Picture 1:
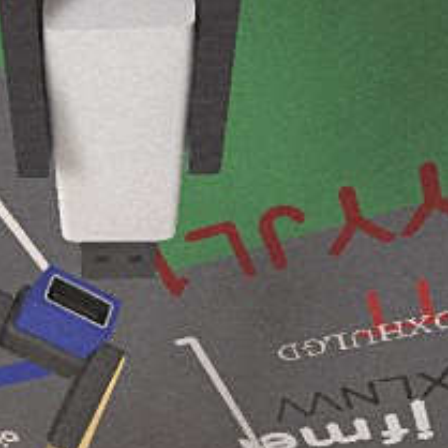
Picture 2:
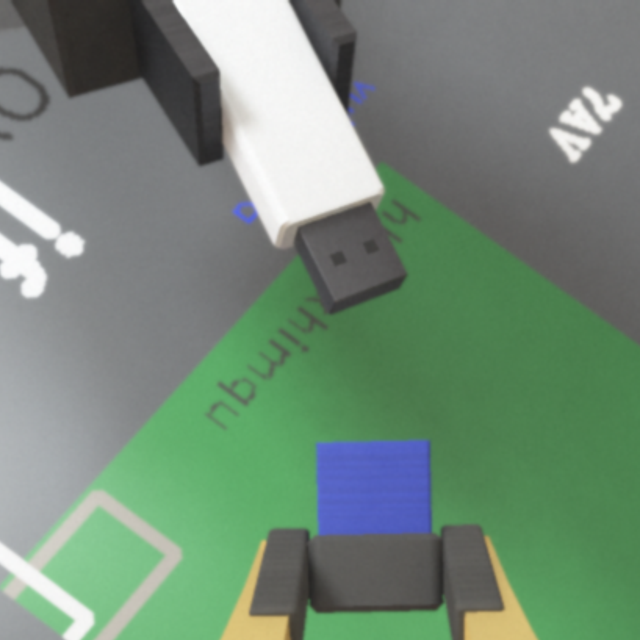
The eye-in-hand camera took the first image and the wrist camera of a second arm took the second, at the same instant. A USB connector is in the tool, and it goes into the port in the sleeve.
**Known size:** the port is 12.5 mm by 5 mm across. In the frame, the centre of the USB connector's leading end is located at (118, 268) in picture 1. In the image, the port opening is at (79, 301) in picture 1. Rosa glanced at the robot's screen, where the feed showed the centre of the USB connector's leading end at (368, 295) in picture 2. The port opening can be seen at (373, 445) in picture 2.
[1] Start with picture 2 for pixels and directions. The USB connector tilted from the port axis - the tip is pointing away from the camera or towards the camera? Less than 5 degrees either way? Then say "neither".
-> neither

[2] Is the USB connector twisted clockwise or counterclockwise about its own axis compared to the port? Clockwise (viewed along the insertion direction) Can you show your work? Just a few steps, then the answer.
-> Across its tip, its midline runs from (332, 309) to (404, 282)
Matched to the port, that would run from (331, 314) to (406, 276)
So it's rolled about 17° counterclockwise
Answer: Counterclockwise

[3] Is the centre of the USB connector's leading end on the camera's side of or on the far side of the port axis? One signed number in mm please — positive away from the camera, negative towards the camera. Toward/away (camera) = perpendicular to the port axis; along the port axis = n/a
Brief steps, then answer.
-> Picture 2: tip at (368, 295), port at (373, 445)
Picture 1: tip at (118, 268), port at (79, 301)
Let g be the gap along the axis, d the offset away from picture 2's camera, and s the offset to the right in picture 2
s ≈ -0.2 mm
In picture 2 it looks 21.2 mm out along the axis: 0.99 g - 0.13 d = 21.2
In picture 1 it looks 8.4 mm out along the axis: 0.5 g + 0.8 d + 0.31 s = 8.4
Solving: g = 21.1 mm, d = -2.6 mm
Answer: -2.6

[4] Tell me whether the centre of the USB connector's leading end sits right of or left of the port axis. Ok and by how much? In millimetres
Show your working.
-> Tip at (368, 295), port at (373, 445)
Gap along the axis ≈ 21.0 mm
Pushed straight in, it lands at (371, 443)
Its miss has a component of 1.3 px left
Scale that way ≈ 6.93 px/mm
Offset = 1.3 / 6.93 = 0.2 mm
Answer: 0.2 mm left

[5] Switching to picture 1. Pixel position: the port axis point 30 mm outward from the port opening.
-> (148, 231)

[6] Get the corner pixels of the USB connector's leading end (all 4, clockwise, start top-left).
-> (82, 257), (154, 256), (155, 279), (82, 280)

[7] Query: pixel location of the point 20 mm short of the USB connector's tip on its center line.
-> (118, 185)

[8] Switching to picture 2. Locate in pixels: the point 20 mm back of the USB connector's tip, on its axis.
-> (306, 172)

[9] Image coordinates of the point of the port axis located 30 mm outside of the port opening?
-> (369, 239)

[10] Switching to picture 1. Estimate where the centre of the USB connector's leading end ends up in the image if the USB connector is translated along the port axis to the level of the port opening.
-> (73, 313)

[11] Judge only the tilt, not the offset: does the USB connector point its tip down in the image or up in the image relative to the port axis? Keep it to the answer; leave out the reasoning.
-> Down

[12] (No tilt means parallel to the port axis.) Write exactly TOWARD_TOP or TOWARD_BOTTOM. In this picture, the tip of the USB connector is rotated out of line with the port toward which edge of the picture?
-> TOWARD_BOTTOM

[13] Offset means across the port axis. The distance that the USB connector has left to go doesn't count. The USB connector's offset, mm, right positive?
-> -1.1 mm

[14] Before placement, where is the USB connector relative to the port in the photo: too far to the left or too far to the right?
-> It's too far to the left.
